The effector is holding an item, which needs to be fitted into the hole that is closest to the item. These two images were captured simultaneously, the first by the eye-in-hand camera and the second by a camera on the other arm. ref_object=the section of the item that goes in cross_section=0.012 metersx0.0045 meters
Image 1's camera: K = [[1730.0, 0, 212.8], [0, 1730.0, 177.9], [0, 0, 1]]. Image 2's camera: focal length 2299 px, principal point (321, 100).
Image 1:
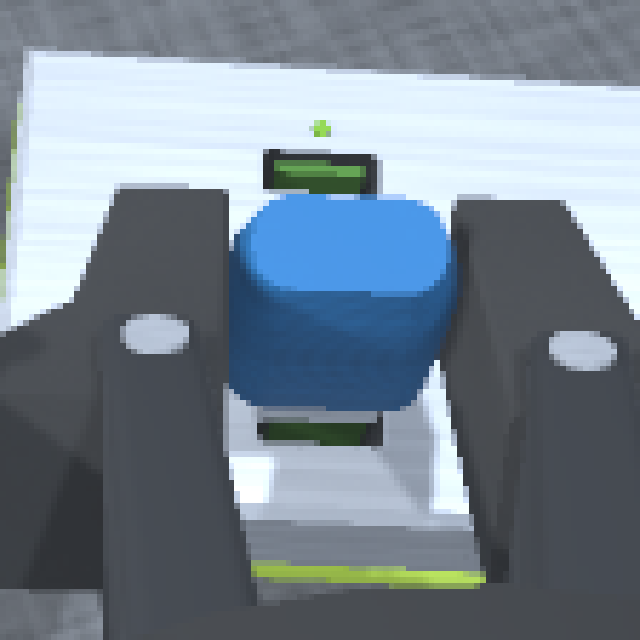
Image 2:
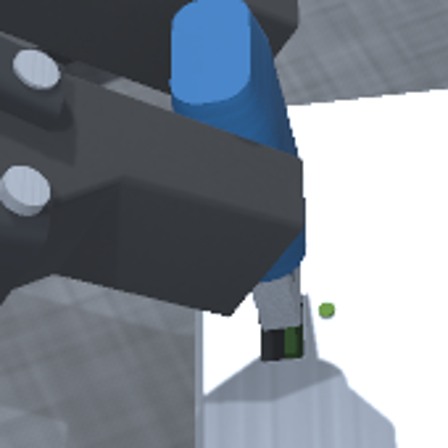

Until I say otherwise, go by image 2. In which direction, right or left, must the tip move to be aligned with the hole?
Left
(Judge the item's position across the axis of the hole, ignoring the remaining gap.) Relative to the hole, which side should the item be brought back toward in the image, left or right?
Left
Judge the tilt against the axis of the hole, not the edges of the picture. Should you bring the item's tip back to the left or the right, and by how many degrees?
The left, 2°
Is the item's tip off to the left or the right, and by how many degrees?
The right, 2°
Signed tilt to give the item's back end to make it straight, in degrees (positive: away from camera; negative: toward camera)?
-3°
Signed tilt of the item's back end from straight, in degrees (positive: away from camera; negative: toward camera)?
+3°
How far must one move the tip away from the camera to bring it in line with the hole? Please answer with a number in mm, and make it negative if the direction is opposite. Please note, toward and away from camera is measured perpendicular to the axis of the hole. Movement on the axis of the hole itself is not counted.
-0.9
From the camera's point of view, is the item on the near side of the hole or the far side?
The far side.
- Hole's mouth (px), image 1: (320, 420)
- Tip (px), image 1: (315, 400)
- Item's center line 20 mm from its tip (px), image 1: (331, 329)
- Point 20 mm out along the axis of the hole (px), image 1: (347, 343)
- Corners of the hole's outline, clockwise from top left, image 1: (259, 393), (382, 399), (383, 447), (258, 441)
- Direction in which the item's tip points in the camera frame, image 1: [-0.02, 0.43, 0.90]
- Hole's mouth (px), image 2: (280, 315)
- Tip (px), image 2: (281, 288)
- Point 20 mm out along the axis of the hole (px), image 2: (254, 207)
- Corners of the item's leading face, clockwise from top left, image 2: (261, 251), (299, 246), (301, 326), (262, 332)
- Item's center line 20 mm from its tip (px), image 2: (247, 172)
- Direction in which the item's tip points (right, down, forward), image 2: [0.17, 0.69, 0.71]
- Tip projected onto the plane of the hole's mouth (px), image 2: (286, 308)
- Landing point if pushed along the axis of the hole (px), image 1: (310, 413)
